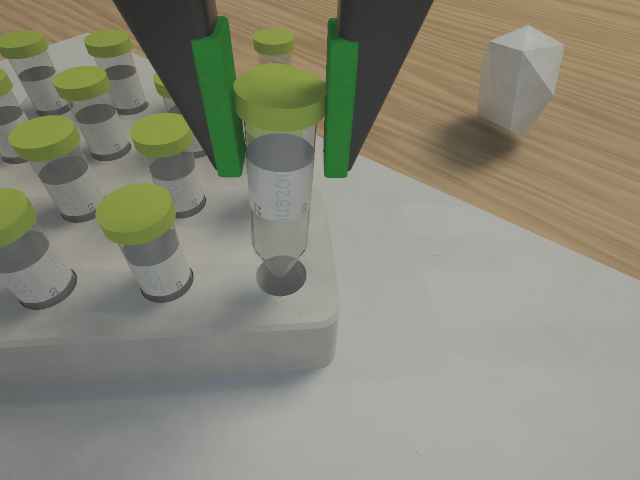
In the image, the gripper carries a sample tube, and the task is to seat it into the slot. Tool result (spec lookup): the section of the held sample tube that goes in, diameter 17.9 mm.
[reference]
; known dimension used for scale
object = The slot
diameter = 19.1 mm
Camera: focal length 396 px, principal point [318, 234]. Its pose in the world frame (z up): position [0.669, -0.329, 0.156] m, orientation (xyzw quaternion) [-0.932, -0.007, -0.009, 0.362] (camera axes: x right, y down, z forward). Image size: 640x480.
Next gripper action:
Tilt the sample tube's back end 3° to the left, pivoting on its bottom. Shift the sample tube 5.4 mm further from the camera. Then slide it straight in.
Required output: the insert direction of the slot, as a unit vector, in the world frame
[0.00, 0.00, -1.00]
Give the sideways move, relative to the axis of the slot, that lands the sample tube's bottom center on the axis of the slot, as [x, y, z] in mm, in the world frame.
[-0.3, 5.4, 0.0]
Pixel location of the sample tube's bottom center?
[279, 272]
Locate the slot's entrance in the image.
[281, 274]
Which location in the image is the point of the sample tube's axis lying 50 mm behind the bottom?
[280, 152]
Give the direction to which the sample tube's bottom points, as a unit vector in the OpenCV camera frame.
[-0.07, 0.70, 0.71]
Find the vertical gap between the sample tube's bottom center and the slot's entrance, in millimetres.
8.5 mm
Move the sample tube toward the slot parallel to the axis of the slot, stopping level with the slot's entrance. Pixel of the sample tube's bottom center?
[281, 286]
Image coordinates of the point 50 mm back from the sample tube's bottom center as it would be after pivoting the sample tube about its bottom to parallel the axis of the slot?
[270, 156]
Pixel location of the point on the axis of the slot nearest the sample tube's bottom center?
[280, 260]
